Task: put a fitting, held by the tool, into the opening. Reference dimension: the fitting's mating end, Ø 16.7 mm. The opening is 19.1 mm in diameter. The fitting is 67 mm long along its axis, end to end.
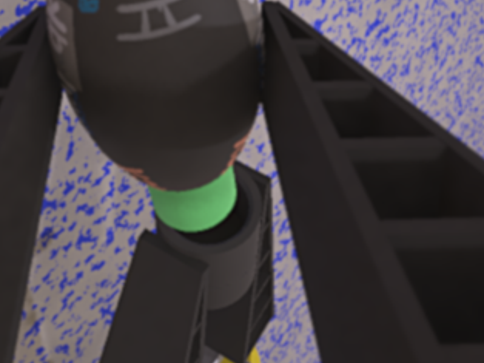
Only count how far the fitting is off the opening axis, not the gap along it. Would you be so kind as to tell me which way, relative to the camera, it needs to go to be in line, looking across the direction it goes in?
Away from the camera
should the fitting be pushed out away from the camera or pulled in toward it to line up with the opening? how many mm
pushed out away from the camera, 10.1 mm
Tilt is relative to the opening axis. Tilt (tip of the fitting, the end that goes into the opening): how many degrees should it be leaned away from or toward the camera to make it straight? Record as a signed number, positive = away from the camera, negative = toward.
5°
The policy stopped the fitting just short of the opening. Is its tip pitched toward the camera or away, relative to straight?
Its tip is pitched toward the camera.
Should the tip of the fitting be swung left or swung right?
It should be swung left.
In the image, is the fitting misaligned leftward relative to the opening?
Yes
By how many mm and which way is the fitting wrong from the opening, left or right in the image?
2.8 mm left
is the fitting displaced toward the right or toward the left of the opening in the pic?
toward the left
